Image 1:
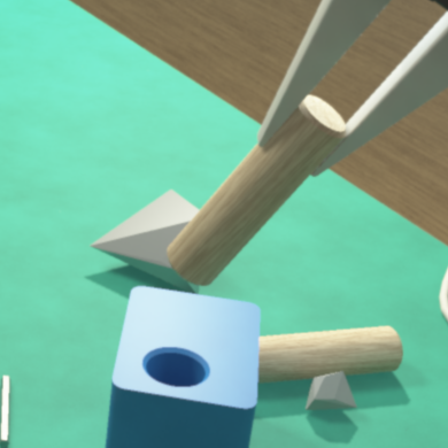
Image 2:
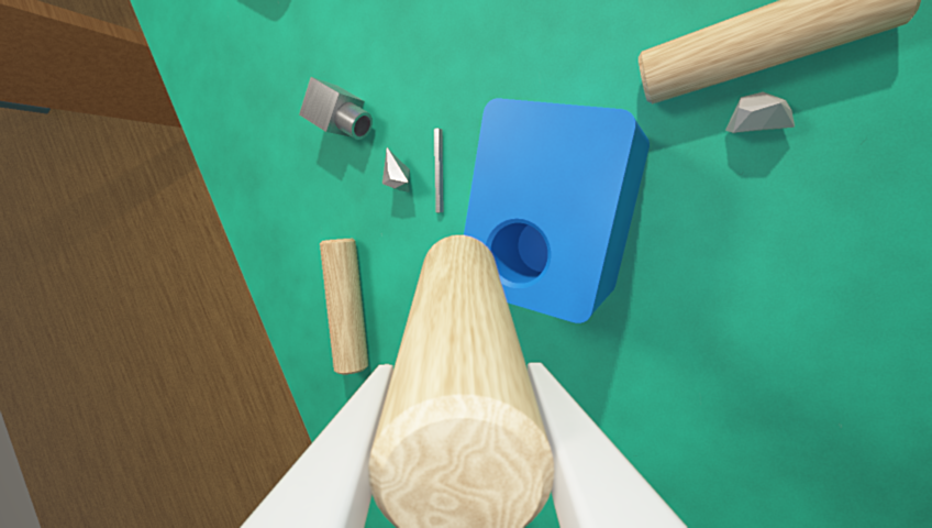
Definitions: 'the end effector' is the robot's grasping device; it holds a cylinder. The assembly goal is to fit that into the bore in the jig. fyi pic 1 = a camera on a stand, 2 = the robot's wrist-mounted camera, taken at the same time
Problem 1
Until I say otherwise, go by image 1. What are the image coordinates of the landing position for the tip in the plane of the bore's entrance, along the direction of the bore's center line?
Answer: (174, 366)
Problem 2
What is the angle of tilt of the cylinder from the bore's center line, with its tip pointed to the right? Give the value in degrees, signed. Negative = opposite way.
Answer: -29
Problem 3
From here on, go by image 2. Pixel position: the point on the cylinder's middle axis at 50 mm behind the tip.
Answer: (460, 330)
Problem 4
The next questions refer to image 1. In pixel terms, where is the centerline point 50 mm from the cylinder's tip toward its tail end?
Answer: (253, 192)
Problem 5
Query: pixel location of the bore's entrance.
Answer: (176, 366)
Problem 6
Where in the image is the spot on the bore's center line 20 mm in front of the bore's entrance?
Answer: (180, 331)
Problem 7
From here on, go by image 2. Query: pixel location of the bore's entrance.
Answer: (516, 253)
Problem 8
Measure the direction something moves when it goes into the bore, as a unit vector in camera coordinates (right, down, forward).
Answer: [0.45, -0.12, 0.88]
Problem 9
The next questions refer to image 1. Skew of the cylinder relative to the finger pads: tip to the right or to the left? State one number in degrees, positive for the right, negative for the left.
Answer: 0
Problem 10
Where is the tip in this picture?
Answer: (187, 267)
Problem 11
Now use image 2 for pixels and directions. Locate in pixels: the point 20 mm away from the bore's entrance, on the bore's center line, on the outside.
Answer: (499, 258)
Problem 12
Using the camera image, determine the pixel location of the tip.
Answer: (459, 269)
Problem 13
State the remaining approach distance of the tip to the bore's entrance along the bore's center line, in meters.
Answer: 0.0548 m
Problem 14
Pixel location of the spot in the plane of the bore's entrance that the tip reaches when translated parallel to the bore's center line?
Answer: (515, 253)
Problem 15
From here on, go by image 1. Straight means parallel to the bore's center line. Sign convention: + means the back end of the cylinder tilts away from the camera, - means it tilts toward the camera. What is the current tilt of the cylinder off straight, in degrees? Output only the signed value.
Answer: -4
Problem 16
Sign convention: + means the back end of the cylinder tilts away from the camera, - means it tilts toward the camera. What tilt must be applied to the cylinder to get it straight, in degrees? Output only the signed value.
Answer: +4
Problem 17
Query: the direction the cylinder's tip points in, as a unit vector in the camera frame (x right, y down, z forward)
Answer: [-0.50, 0.70, 0.50]
